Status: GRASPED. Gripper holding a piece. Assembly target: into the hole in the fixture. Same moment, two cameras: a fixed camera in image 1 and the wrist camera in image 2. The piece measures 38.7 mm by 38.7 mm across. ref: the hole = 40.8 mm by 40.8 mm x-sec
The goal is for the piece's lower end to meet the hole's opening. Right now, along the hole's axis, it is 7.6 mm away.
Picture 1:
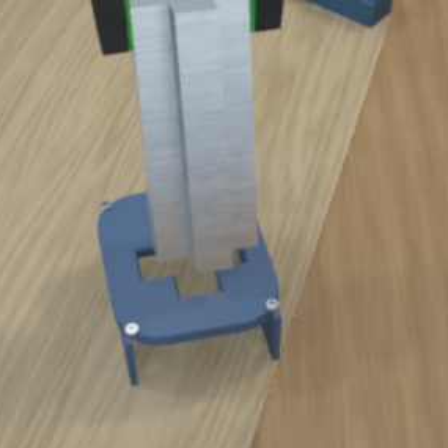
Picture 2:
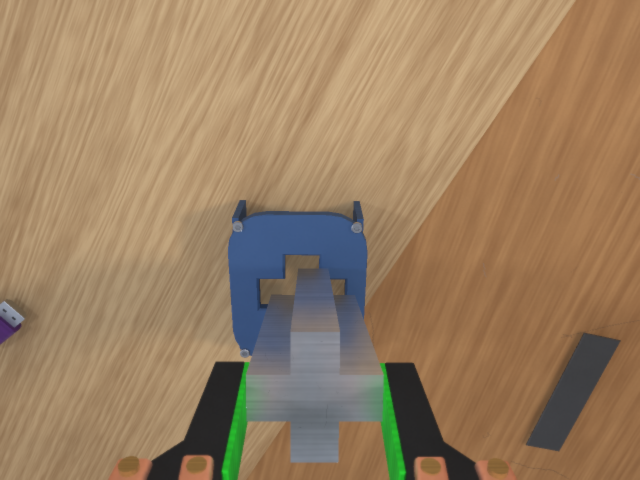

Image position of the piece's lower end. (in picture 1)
(204, 245)
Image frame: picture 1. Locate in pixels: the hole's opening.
(190, 255)
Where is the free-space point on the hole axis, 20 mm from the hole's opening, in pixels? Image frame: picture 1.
(188, 218)
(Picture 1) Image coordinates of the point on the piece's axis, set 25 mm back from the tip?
(200, 186)
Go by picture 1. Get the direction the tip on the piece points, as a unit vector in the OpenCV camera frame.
[0.08, 0.78, 0.61]
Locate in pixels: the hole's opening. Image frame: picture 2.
(302, 295)
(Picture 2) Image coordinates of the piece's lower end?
(312, 309)
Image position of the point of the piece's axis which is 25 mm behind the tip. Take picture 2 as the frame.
(313, 325)
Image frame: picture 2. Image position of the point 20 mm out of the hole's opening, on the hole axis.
(300, 317)
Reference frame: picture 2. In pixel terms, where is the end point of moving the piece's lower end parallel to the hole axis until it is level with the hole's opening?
(313, 301)
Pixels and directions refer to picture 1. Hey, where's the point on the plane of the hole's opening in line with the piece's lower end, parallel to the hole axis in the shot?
(205, 258)
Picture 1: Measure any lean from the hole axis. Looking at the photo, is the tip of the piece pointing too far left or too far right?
It's pointing too far right.
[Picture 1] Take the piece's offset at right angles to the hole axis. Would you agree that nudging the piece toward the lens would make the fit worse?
Yes
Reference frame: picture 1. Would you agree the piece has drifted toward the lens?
Yes
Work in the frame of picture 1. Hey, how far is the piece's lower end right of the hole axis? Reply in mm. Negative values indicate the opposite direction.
5.7
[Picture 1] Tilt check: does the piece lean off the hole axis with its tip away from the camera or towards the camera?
Towards
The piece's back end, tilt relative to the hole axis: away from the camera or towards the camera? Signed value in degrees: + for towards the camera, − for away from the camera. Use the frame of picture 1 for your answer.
-15
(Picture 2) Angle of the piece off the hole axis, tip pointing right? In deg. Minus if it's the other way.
0
